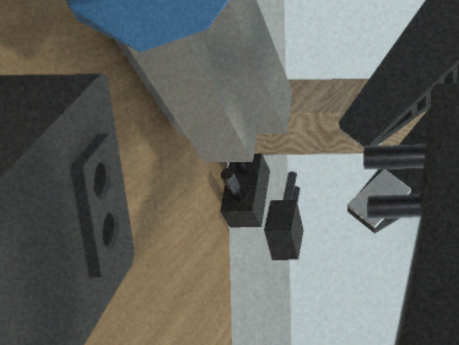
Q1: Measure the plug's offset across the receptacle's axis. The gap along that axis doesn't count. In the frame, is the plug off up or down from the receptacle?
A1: up
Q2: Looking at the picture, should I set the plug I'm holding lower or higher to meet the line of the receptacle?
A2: lower
